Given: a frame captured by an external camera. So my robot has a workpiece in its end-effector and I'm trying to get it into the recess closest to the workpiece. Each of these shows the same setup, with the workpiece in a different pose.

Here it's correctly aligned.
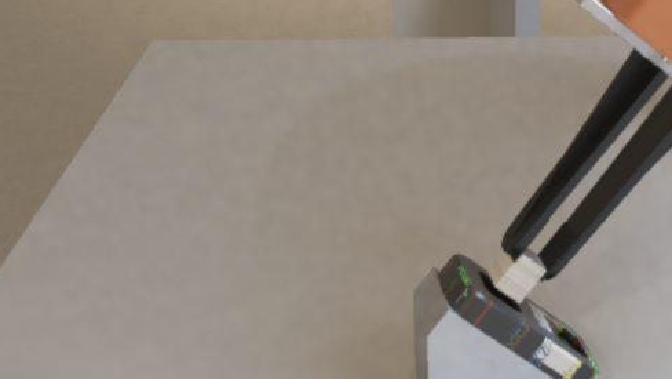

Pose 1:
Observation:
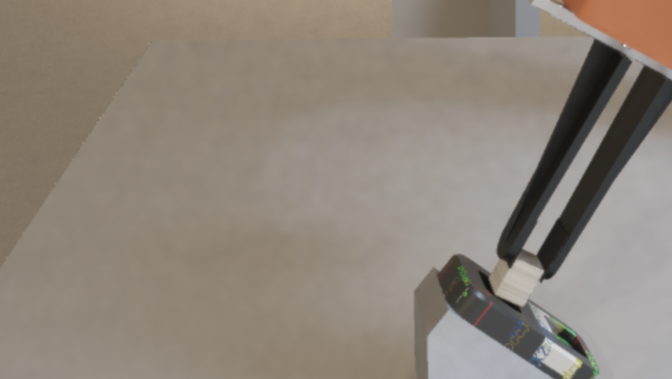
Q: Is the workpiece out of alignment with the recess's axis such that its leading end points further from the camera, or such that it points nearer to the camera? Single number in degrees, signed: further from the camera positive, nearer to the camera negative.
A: 5

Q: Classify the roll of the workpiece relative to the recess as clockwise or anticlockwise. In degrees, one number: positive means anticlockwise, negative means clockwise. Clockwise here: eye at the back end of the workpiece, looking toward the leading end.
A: -1

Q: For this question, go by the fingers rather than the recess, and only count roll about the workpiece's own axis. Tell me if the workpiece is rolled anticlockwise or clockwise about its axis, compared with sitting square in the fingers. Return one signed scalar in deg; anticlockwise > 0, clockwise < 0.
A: 0

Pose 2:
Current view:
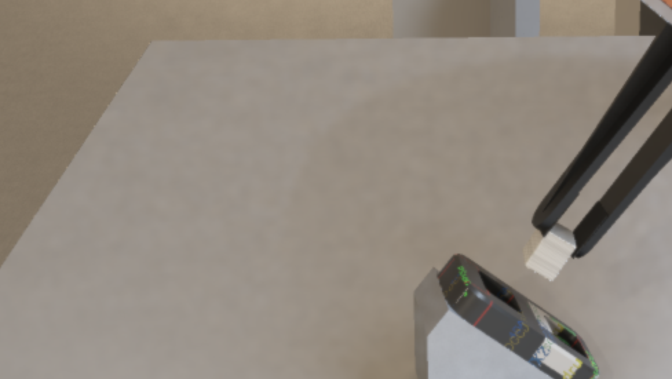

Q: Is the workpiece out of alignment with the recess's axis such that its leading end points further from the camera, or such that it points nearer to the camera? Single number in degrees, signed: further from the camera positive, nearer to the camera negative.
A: 7

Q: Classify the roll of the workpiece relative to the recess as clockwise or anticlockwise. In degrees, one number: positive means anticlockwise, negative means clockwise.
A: -6

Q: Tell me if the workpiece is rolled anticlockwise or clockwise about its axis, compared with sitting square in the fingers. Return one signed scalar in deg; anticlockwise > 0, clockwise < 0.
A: -2
